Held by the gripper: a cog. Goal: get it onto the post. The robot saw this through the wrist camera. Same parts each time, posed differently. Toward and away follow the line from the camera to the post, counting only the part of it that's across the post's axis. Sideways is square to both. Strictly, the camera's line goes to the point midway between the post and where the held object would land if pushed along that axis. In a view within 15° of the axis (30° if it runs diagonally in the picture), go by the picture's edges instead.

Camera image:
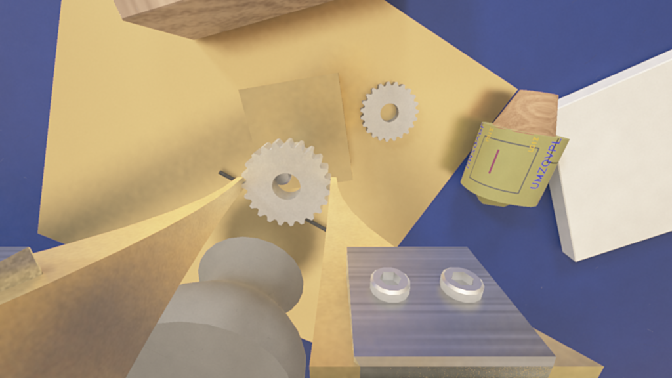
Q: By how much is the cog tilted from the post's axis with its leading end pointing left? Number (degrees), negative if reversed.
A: +1

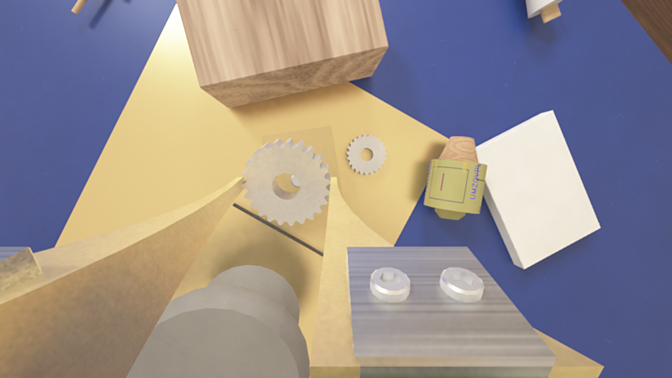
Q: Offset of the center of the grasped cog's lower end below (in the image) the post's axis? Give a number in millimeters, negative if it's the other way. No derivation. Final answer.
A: -2.0
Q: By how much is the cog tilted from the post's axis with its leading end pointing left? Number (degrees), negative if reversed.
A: -4

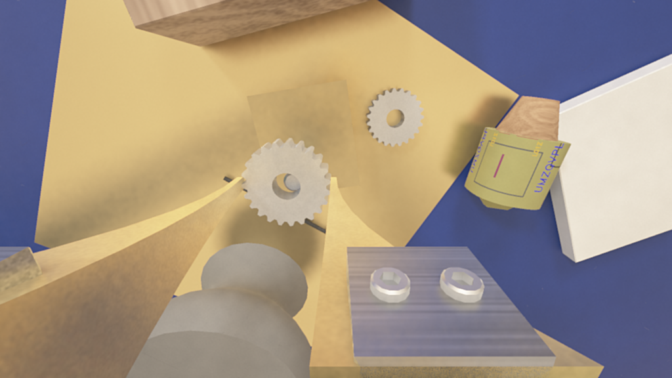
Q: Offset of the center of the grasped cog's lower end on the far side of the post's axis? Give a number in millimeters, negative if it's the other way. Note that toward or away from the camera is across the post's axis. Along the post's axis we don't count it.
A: -0.4
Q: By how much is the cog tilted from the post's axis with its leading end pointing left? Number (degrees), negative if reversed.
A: 0

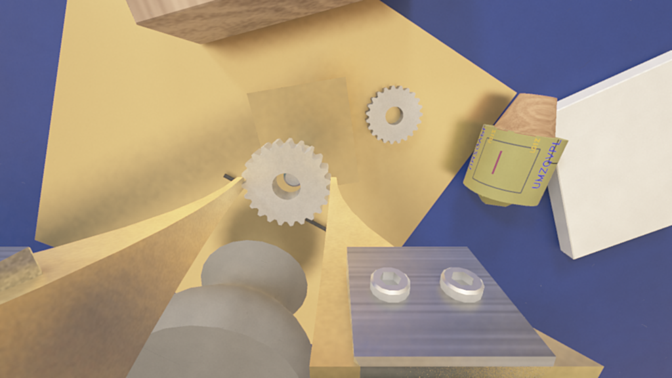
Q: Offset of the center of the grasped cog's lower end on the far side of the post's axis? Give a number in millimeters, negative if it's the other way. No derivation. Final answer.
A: +0.9
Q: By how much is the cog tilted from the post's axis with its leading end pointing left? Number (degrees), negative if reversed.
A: 0

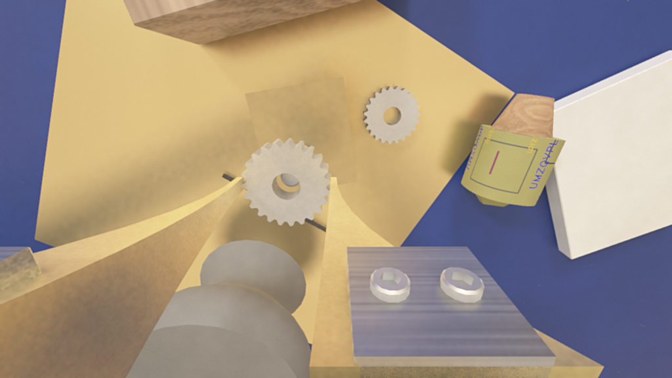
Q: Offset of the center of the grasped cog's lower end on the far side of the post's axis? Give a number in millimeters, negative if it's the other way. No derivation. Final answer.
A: 0.0
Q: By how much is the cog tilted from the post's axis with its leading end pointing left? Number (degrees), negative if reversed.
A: 0

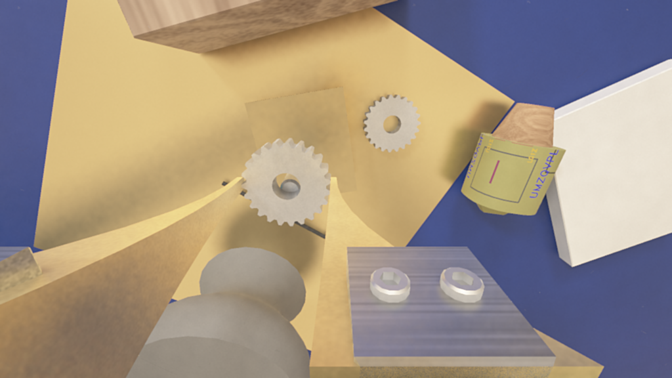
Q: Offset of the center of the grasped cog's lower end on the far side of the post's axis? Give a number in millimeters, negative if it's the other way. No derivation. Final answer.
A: -4.4
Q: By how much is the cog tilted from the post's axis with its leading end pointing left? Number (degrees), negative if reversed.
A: 0

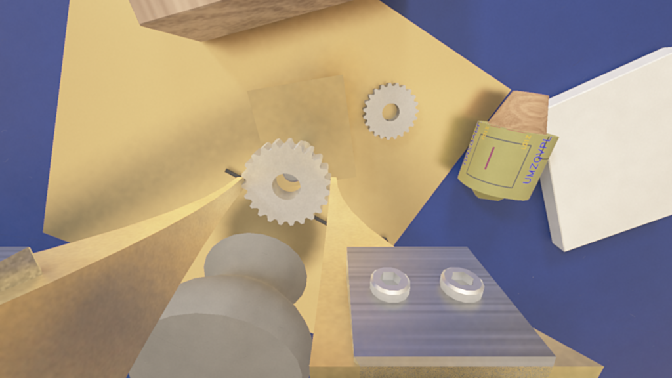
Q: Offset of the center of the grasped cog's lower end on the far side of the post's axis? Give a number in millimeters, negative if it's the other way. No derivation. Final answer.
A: -0.1
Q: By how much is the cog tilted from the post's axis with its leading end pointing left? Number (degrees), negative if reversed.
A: 0
